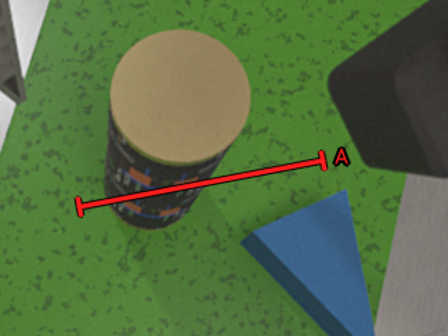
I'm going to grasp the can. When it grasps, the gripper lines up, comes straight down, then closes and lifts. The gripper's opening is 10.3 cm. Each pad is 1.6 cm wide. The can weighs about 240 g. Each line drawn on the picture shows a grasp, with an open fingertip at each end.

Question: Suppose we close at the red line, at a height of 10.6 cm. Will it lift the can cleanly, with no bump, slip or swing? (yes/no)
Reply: no
